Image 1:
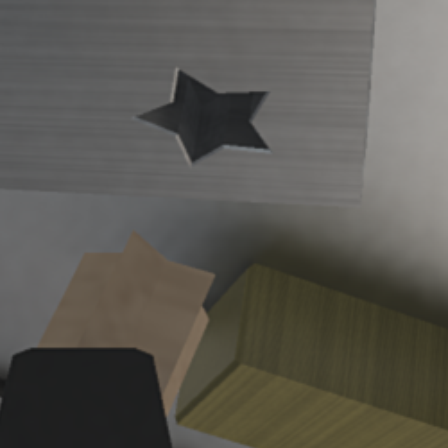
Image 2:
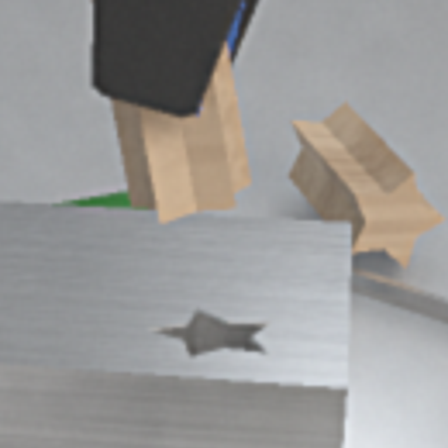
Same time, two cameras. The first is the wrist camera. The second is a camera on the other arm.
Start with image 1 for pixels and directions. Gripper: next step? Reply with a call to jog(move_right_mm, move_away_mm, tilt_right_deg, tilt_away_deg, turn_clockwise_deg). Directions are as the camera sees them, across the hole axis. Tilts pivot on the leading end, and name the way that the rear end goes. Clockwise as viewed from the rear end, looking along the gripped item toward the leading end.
jog(2.6, -3.7, 13, -2, -9)
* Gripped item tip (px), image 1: (154,277)
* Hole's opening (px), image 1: (207,121)
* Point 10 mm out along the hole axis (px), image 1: (194,194)
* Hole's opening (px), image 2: (214,333)
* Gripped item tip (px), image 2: (193,201)
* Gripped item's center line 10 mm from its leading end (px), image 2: (179,124)
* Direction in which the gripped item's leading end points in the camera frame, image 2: [0.19, 0.92, 0.33]
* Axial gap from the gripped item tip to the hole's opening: 18.7 mm
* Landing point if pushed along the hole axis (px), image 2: (186,341)
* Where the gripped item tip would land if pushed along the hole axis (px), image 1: (180,137)

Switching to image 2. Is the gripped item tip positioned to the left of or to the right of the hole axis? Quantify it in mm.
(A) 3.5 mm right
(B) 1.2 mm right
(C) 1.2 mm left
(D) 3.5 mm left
D

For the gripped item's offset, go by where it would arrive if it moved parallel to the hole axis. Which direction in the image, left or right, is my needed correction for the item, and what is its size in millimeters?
Right, 3.5 mm
